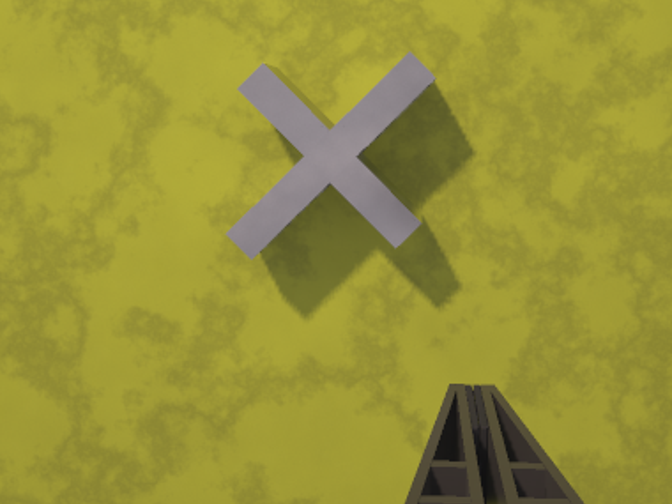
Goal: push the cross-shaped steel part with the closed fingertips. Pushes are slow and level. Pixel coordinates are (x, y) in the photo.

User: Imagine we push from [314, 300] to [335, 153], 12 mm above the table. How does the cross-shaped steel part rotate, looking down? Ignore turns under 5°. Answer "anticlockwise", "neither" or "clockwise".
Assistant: neither
